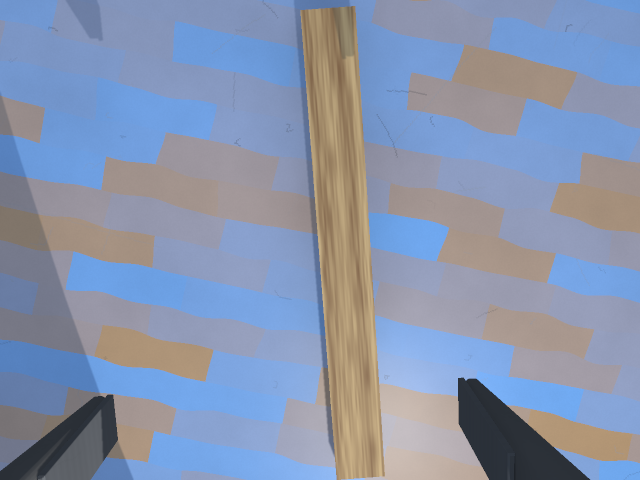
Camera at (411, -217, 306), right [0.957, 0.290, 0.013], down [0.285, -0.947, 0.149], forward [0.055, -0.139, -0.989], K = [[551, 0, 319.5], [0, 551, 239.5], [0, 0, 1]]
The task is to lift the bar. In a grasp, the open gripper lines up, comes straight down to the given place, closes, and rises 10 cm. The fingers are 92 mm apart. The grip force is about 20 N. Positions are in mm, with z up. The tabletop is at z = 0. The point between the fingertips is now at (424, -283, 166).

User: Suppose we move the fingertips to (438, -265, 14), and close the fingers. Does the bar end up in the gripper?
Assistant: Yes.
